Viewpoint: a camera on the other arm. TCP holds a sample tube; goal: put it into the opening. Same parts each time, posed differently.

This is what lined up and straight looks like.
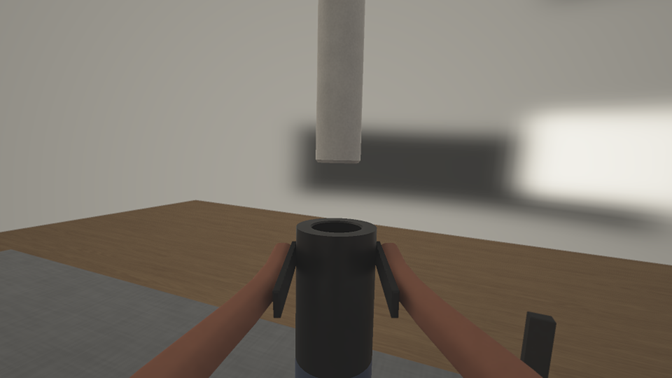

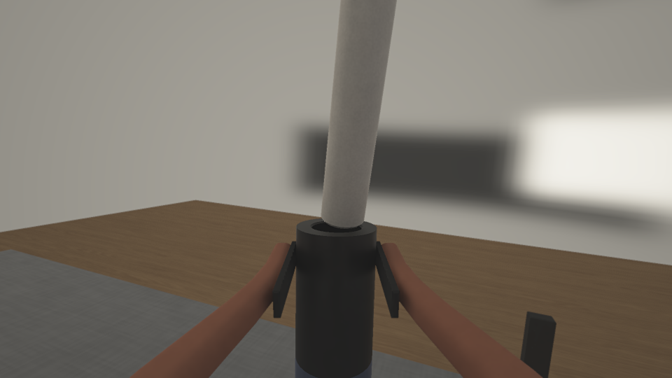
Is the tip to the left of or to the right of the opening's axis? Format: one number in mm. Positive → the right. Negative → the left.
2.0
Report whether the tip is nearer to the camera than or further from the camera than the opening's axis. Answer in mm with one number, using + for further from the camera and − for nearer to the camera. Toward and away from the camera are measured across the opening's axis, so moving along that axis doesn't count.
0.9
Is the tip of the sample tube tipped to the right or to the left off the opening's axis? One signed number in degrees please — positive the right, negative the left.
-4.8
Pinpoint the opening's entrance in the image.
(336, 226)

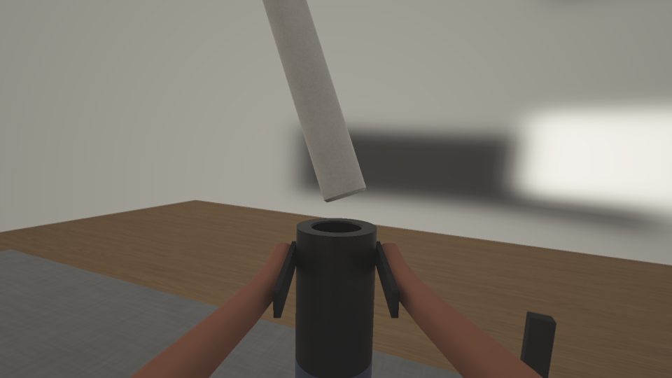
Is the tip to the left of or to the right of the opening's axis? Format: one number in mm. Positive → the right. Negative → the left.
3.1
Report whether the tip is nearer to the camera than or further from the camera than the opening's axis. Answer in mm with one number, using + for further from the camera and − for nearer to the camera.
0.3
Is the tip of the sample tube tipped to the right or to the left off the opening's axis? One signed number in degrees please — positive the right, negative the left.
18.7
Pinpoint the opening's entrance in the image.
(336, 226)

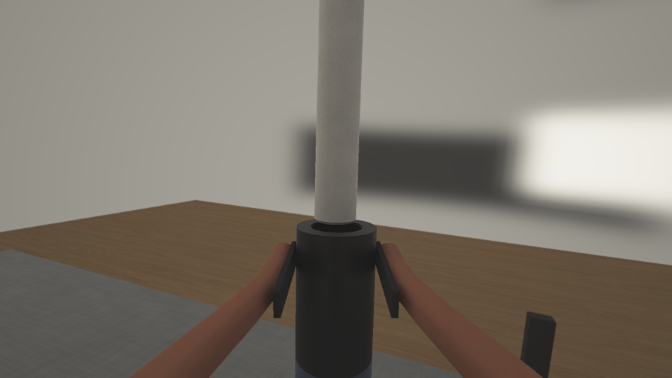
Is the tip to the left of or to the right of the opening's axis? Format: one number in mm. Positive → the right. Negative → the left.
-0.6
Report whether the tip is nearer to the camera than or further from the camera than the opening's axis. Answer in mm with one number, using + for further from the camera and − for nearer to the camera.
5.5
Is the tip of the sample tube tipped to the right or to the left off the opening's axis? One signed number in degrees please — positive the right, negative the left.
-0.5
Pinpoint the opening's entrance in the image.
(336, 226)

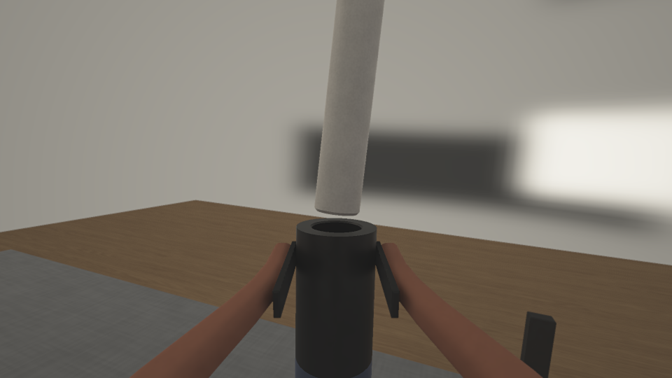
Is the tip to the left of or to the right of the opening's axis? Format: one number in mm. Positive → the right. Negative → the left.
-0.1
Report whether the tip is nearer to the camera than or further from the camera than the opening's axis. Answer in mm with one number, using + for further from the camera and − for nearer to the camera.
-3.7
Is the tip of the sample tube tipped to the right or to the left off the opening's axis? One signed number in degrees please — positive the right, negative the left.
-5.1
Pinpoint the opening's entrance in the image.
(336, 226)

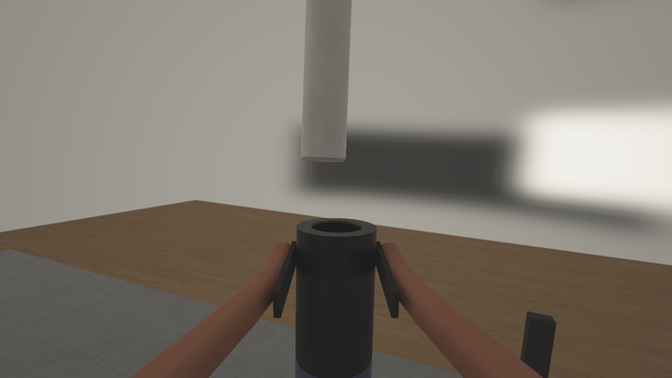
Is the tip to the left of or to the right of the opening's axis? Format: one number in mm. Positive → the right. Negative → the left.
-5.4
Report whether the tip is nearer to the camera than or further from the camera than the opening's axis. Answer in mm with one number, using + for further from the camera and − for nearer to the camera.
0.2
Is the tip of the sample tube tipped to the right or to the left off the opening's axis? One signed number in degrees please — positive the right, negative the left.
-1.0
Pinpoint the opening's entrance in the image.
(336, 226)

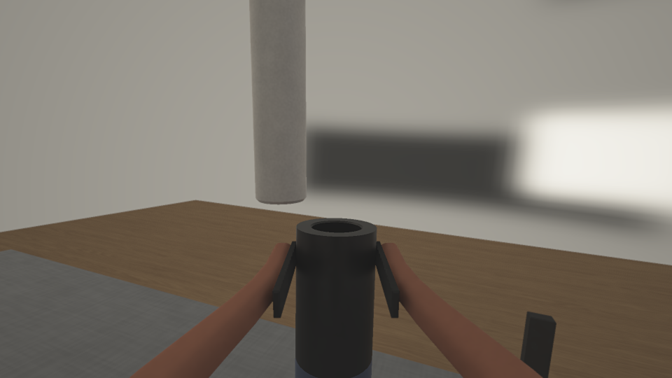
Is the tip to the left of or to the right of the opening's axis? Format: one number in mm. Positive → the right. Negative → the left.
-19.2
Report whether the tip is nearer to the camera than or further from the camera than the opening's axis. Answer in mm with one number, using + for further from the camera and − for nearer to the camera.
-11.8
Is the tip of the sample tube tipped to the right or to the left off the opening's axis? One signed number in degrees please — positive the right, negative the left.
0.9
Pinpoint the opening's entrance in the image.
(336, 226)

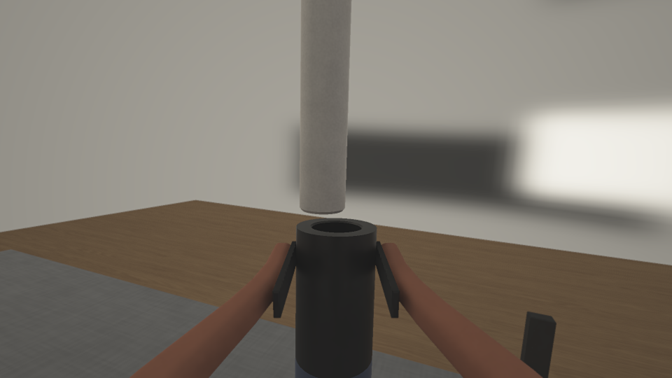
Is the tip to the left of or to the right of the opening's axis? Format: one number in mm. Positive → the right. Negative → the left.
-5.3
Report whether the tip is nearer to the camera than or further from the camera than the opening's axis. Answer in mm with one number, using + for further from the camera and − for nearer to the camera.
-3.7
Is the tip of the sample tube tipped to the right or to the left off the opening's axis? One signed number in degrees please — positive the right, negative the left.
-0.2
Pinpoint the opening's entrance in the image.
(336, 226)
